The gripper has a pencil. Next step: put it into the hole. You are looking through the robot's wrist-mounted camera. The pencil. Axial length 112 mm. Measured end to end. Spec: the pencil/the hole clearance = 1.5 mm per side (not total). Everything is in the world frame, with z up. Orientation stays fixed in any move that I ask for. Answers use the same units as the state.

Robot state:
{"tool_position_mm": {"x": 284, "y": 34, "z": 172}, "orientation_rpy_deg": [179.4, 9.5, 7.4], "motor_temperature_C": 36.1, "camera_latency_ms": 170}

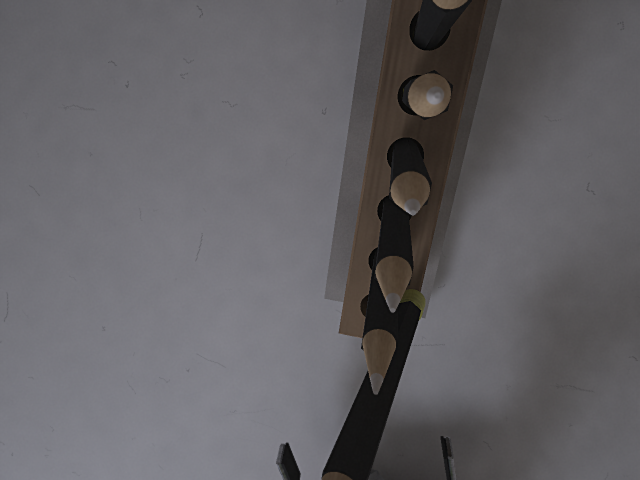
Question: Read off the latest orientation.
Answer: [179.4, 9.5, 7.4]
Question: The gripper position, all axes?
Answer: {"x": 284, "y": 34, "z": 172}
